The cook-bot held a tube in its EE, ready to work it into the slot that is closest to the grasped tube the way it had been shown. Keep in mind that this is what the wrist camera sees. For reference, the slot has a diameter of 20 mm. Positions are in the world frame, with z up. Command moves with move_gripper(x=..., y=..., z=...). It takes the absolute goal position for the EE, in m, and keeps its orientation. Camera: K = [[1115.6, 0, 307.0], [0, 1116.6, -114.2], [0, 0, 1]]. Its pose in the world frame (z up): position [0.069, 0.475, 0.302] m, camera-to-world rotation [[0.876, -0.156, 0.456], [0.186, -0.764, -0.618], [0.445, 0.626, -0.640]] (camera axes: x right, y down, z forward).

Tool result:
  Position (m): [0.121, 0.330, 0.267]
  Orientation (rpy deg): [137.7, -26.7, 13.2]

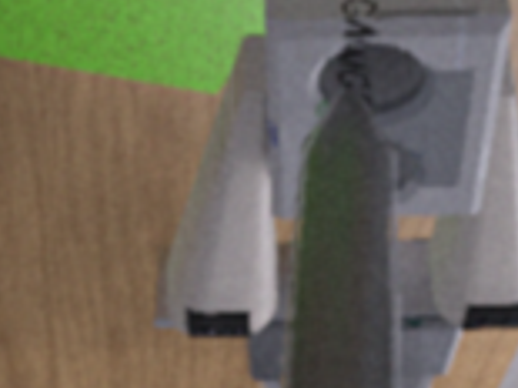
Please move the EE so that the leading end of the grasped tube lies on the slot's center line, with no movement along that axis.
move_gripper(x=0.125, y=0.331, z=0.269)
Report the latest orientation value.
[137.7, -26.7, 13.2]
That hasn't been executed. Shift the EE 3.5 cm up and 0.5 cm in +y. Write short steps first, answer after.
Now at [0.121, 0.330, 0.267]
Move by [0.000, 0.005, 0.035]
x: 0.121 + 0.000 = 0.121
y: 0.330 + 0.005 = 0.335
z: 0.267 + 0.035 = 0.302
Answer: move_gripper(x=0.121, y=0.335, z=0.302)
